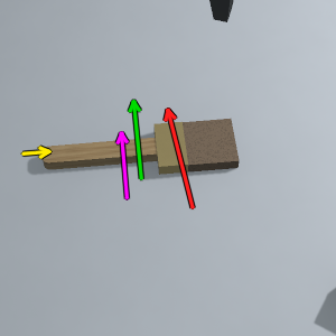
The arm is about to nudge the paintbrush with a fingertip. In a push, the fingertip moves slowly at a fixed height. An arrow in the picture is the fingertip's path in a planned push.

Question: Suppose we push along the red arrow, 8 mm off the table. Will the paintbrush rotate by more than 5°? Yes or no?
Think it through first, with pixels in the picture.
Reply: The push goes from (192, 207) to (167, 110).
In the picture, it goes mostly up.
The center of mass is at (157, 149).
The push's line passes right of the center of mass.
Pushing up, right of the center of mass, turns it counterclockwise.
Answer: Yes
